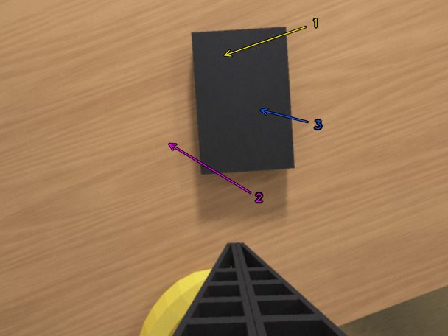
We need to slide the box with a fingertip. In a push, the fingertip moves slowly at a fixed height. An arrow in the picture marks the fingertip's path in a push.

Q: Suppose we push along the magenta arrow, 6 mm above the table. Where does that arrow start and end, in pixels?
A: From [250, 192] to [169, 143]

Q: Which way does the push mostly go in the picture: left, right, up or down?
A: left

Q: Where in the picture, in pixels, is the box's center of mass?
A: [242, 103]

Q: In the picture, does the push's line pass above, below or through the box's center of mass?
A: Below it

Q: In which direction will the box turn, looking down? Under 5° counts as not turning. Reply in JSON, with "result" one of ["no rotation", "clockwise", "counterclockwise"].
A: {"result": "clockwise"}
